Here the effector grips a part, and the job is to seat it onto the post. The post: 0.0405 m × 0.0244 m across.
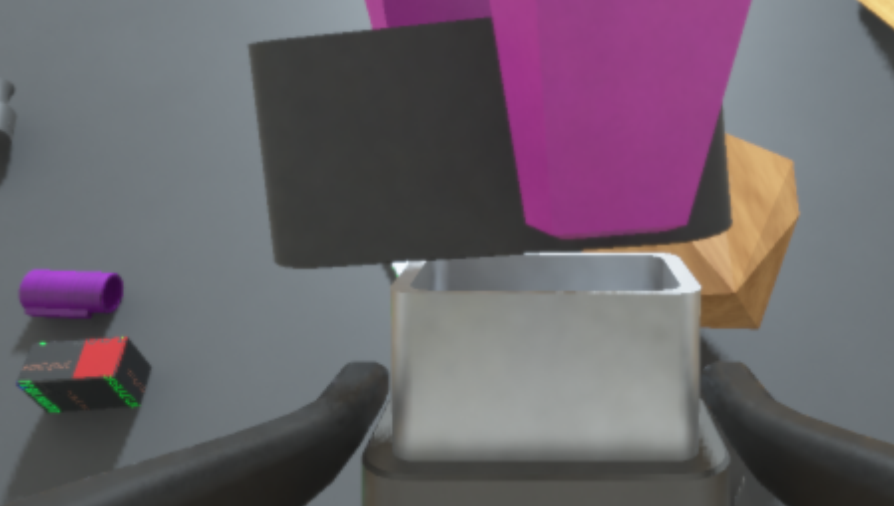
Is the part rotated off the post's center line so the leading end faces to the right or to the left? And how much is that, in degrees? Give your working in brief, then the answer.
Leading end at (511, 224)
20 mm back along its center line: (494, 46)
If it were straight, that would be at (511, 46)
The difference has a component of 17.4 px to the left
At about 9.01 px/mm, that's 17.4 / 9.01 = 1.9 mm
Its rear end leans asin(1.9 / 20) = 5° that way, so its leading end points to the right
Answer: 5 deg right
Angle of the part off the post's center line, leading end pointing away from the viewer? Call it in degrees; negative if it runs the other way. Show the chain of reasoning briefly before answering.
If it were straight, the part would be seen about 80° from end-on
It's seen about 79° from end-on
Its rear end leans 80 - 79 = 1° toward the viewer, so its leading end points away from the viewer
Answer: 1
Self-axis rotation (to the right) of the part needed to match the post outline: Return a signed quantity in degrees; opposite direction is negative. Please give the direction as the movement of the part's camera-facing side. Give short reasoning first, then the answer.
Across its leading end, its midline runs from (313, 238) to (723, 208)
Matched to the post, that would run from (304, 244) to (719, 204)
So it's rolled about 7° to the left
Answer: 7
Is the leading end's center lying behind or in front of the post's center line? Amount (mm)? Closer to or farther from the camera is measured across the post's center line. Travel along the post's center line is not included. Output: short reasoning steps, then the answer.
Leading end at (511, 224), post at (545, 270)
Gap along the axis ≈ 10.7 mm
Pushed straight on, it lands at (512, 318)
Its miss has a component of 46.5 px toward the viewer
Scale that way ≈ 2.04 px/mm
Offset = 46.5 / 2.04 = 22.8 mm
Answer: 22.8 mm in front
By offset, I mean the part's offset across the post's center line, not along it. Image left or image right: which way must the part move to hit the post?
Image right
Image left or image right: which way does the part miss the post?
Image left
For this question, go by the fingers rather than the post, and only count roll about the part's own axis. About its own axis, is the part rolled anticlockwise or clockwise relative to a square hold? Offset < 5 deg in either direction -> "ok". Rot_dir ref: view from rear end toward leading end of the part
clockwise
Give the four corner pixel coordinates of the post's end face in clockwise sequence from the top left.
(416, 252), (675, 252), (705, 293), (385, 293)
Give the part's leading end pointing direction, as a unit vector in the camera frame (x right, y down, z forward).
[0.10, 0.99, 0.07]
